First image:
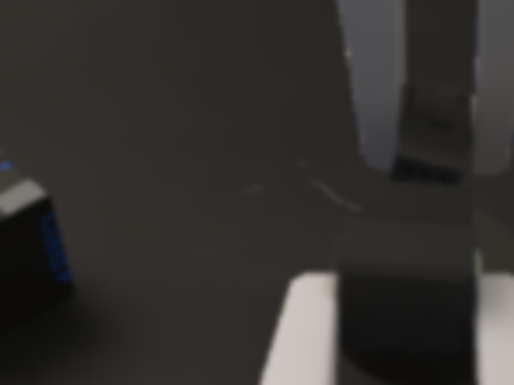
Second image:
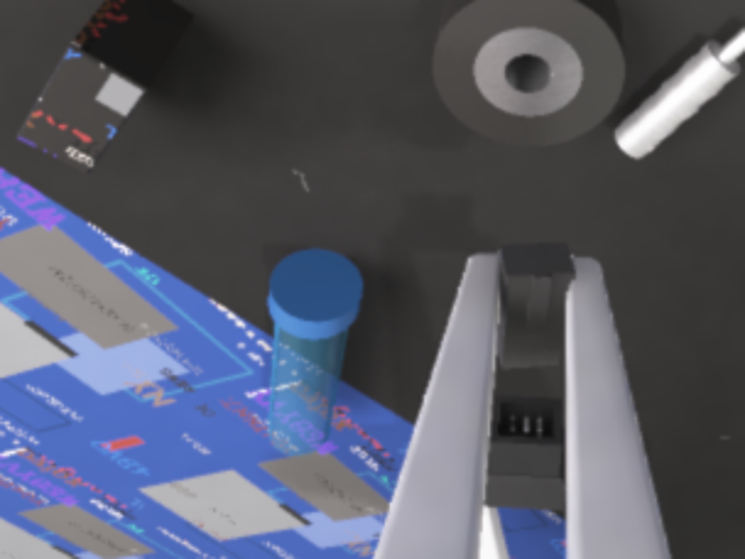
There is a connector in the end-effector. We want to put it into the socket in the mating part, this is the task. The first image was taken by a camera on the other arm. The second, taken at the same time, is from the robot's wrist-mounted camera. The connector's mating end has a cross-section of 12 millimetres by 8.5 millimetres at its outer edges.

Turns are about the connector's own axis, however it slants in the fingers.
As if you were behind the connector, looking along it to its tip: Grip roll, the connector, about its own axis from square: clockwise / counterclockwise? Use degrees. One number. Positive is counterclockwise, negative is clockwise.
11
